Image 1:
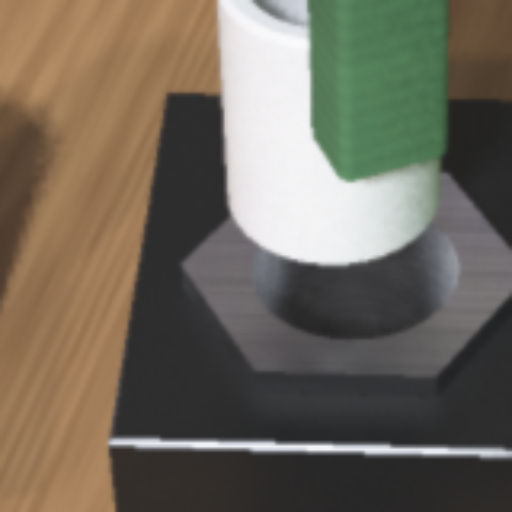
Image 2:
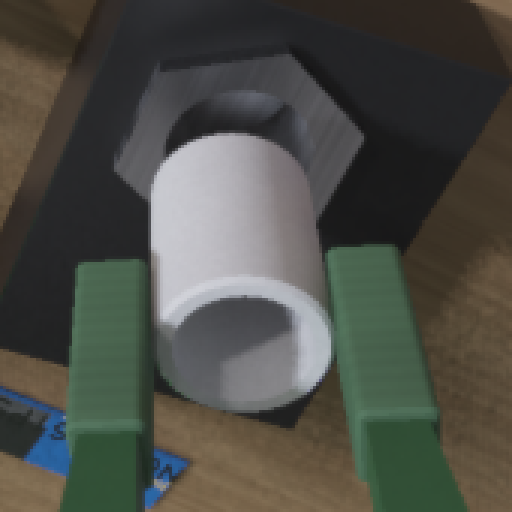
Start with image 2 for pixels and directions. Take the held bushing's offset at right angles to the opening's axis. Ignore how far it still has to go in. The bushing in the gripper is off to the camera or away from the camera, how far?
To the camera, 3.2 mm.

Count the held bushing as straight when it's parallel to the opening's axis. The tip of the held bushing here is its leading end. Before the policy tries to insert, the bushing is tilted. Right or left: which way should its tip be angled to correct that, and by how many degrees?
Left, 1.6 degrees

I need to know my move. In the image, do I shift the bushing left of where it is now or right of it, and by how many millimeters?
Right of it, 2.1 mm

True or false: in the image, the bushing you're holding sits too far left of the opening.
True
